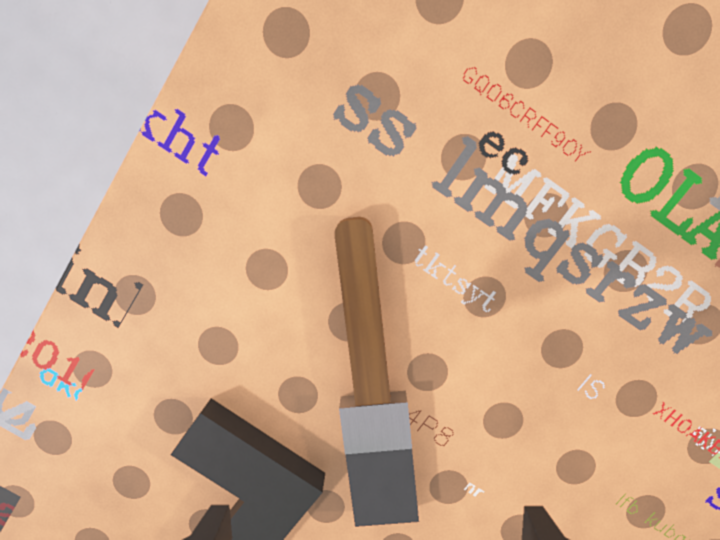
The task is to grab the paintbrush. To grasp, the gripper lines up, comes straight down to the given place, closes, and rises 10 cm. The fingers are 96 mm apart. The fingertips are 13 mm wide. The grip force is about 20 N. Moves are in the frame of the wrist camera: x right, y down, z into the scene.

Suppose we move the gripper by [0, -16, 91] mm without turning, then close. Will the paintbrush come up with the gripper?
Yes

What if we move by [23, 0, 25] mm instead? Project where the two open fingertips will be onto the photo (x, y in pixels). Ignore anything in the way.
[307, 487] and [559, 487]

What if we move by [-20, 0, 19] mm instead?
[190, 495] and [450, 495]

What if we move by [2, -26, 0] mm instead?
[235, 442] and [527, 442]

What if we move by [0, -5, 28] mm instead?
[249, 471] and [496, 471]
